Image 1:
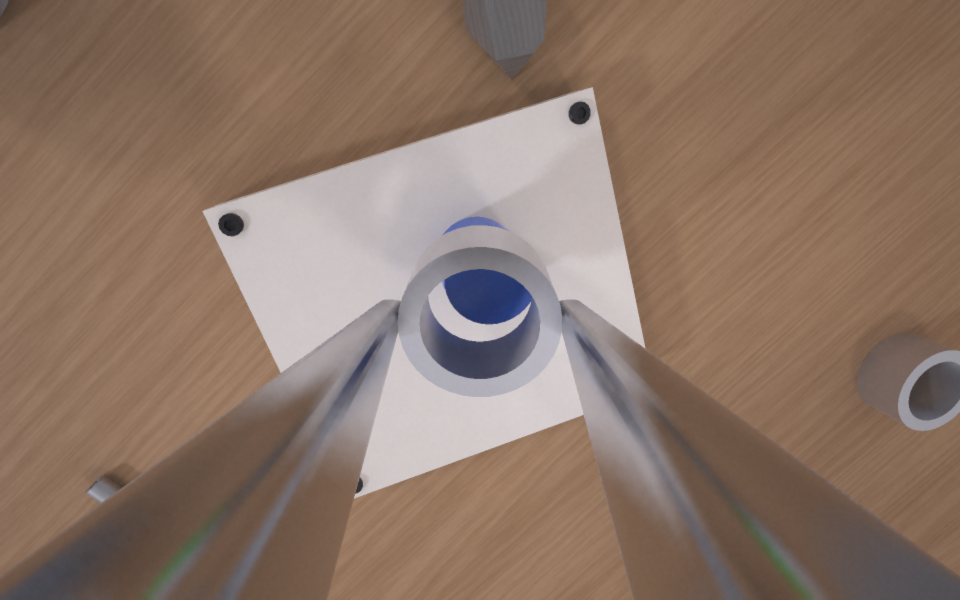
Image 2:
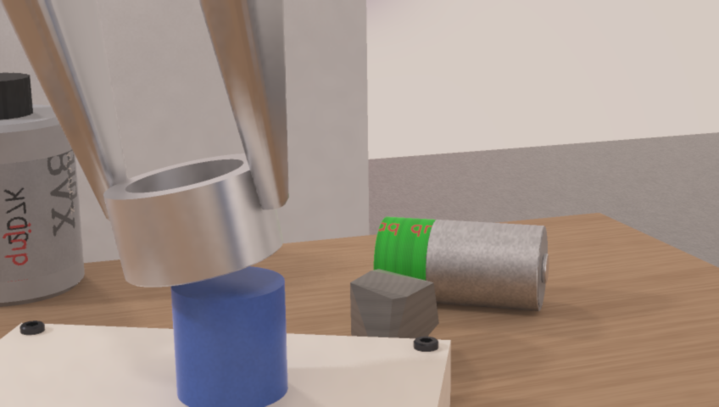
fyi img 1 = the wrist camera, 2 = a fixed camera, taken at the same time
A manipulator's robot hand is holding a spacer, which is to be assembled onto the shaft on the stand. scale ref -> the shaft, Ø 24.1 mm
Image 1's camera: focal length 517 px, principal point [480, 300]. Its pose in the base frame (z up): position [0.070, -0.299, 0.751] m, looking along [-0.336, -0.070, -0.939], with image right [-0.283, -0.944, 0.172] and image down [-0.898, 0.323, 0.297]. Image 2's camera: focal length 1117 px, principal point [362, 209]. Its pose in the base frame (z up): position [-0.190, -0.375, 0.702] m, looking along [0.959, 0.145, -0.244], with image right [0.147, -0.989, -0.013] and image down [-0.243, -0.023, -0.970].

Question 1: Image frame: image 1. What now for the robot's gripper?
Tilt the spacer's rear end 10° right and 4° up in the image, pivoting on its leading end. Move the spacer 4 mm right and 2 mm up in the image. Then slide it straight on.
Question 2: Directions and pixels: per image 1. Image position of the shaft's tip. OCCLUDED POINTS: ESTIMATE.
[492, 279]
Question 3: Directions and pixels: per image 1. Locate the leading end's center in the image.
[480, 294]
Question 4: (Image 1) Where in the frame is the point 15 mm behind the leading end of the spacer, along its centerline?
[480, 319]
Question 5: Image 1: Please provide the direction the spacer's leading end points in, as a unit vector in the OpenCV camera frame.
[0.00, -0.37, 0.93]
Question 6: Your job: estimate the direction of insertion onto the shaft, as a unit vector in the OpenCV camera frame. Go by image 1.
[-0.17, -0.30, 0.94]
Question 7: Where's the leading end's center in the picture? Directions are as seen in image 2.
[205, 259]
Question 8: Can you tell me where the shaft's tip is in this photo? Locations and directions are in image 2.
[228, 282]
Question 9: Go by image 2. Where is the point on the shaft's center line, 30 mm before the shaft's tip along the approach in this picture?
[221, 143]
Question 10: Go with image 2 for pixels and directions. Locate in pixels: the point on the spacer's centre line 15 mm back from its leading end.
[188, 191]
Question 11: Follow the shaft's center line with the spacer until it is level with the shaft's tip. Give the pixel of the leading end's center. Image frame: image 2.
[206, 283]
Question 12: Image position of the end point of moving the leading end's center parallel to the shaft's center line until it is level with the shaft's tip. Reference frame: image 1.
[476, 288]
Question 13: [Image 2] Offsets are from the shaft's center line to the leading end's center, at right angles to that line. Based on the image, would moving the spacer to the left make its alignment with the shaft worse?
Yes
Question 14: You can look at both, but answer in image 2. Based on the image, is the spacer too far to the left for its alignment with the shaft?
Yes
